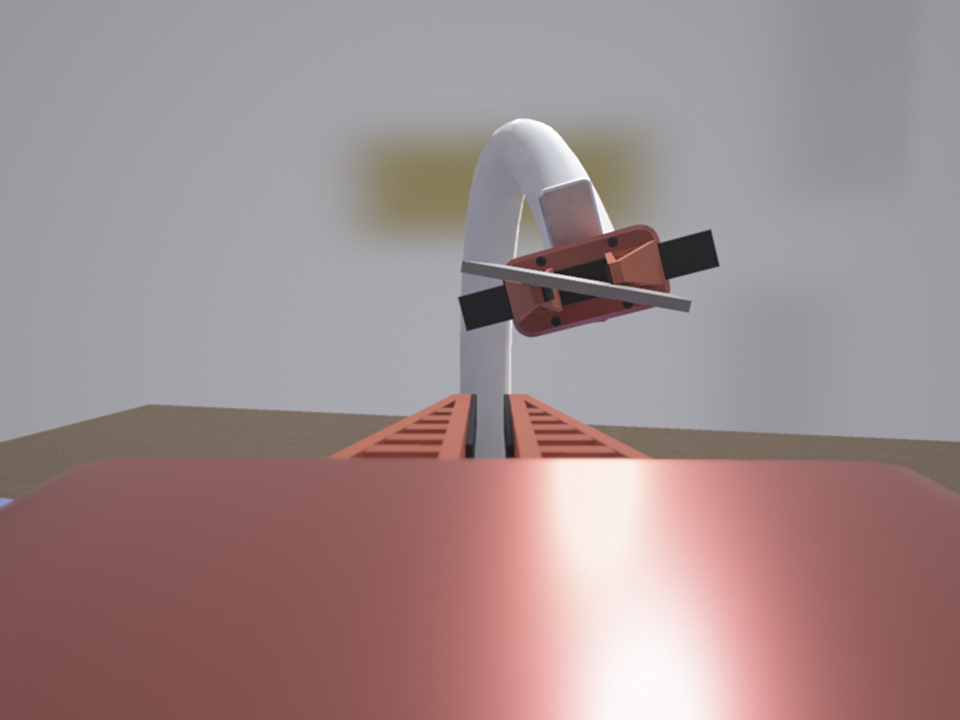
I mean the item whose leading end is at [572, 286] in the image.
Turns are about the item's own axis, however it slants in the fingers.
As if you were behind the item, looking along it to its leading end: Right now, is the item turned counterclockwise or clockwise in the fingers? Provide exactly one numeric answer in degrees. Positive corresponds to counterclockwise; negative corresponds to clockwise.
+25
